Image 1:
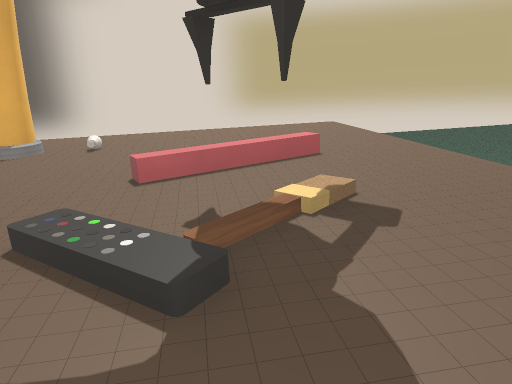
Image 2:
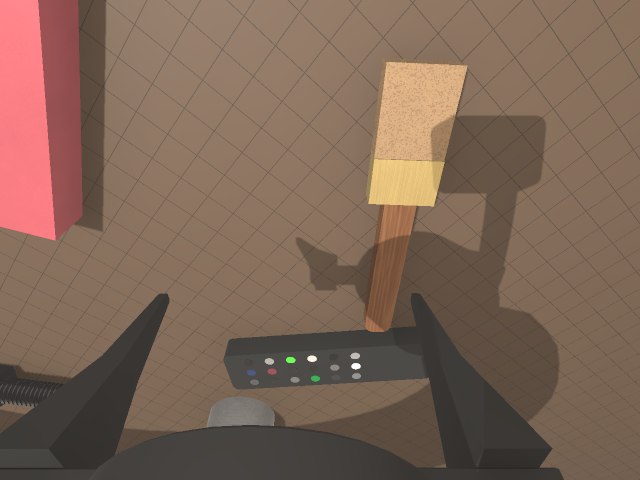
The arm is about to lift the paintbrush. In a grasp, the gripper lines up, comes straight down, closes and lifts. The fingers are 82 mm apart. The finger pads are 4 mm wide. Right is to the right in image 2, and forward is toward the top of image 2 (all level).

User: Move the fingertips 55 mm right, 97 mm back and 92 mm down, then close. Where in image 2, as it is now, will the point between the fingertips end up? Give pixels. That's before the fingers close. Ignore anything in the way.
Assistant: (383, 309)

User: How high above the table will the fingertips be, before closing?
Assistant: 7 mm

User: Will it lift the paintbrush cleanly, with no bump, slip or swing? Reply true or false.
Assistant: true

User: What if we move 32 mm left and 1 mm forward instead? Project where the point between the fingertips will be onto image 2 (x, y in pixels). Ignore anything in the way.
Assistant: (195, 294)

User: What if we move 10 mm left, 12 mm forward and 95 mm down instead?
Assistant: (282, 159)

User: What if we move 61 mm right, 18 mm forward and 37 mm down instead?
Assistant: (447, 198)

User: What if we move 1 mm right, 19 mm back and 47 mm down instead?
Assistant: (300, 259)

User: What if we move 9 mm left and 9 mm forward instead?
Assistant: (261, 275)

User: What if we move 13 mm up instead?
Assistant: (287, 325)
